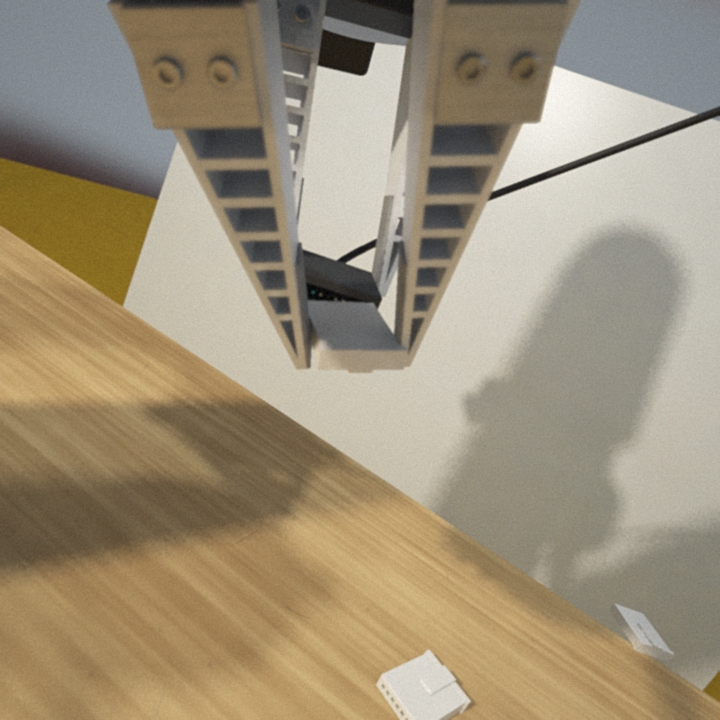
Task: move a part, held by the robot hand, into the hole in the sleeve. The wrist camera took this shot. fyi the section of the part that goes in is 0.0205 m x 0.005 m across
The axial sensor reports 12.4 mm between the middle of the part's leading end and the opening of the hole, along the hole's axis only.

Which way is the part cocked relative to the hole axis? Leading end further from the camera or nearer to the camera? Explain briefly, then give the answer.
Leading end at (337, 309)
20 mm back along its center line: (355, 343)
If it were straight, that would be at (344, 340)
The difference has a component of 5.5 px further from the camera
At about 3.5 px/mm, that's 5.5 / 3.5 = 1.6 mm
Its back end leans asin(1.6 / 20) = 5° that way, so its leading end points nearer to the camera
=> Nearer

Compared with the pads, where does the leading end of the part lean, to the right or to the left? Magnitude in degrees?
14 degrees left

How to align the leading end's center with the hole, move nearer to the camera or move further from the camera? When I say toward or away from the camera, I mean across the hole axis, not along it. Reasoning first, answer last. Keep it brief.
Leading end at (337, 309), hole at (336, 301)
Gap along the axis ≈ 12.4 mm
Pushed straight in, it lands at (333, 293)
Its miss has a component of 8.5 px nearer to the camera
Scale that way ≈ 3.03 px/mm
Offset = 8.5 / 3.03 = 2.8 mm
=> Further

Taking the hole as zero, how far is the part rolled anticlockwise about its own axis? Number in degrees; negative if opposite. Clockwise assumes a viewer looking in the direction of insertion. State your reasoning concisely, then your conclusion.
Across its leading end, its midline runs from (302, 307) to (371, 310)
Matched to the hole, that would run from (303, 300) to (369, 317)
So it's rolled about 13° anticlockwise
=> 13

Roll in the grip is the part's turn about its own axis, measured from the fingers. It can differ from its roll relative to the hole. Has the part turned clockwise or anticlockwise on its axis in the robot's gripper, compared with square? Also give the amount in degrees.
10 degrees clockwise

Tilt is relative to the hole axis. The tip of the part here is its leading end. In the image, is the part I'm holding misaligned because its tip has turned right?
No

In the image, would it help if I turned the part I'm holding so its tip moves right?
Yes
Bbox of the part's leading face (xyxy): [301, 299, 372, 318]
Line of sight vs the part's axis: 29 degrees
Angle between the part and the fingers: 77 degrees
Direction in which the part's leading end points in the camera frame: [-0.26, -0.52, 0.82]
